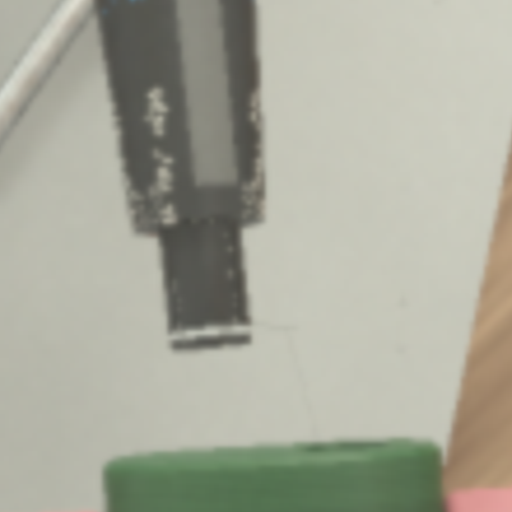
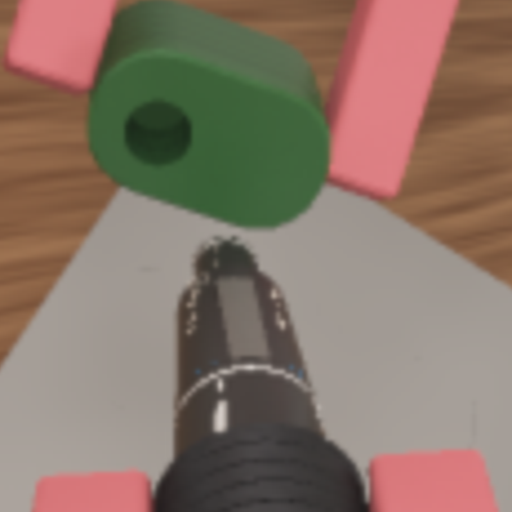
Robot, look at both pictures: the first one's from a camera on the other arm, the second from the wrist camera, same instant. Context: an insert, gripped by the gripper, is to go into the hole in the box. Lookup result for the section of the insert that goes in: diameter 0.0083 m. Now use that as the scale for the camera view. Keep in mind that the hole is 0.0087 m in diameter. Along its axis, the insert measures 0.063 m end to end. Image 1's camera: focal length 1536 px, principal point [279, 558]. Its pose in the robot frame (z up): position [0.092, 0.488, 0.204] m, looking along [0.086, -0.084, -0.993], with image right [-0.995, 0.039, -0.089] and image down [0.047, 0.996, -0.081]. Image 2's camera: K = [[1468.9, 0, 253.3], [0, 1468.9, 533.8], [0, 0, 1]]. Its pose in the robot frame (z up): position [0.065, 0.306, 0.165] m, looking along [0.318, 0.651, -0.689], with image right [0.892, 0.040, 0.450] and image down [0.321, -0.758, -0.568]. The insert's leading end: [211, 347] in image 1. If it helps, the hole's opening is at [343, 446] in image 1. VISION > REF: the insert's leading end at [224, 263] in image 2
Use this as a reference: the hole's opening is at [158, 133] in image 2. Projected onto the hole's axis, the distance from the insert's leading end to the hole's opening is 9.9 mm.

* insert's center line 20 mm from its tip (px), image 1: [190, 143]
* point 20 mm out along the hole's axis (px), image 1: [332, 230]
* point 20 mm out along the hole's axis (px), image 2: [159, 202]
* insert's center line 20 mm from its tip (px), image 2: [236, 350]
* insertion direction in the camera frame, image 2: [-0.06, -0.61, 0.79]
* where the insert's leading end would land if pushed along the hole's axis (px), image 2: [221, 228]
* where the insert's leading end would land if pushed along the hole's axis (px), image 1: [217, 446]
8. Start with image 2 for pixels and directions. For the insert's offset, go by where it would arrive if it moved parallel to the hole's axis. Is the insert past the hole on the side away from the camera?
Yes
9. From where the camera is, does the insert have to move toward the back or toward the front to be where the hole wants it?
front
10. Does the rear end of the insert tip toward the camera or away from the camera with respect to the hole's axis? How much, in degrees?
away, 3°
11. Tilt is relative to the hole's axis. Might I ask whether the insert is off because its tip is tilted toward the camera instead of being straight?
Yes
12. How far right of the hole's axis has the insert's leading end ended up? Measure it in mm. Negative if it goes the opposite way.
+7
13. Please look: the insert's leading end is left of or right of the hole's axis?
right
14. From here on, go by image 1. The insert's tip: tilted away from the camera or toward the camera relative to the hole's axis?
toward
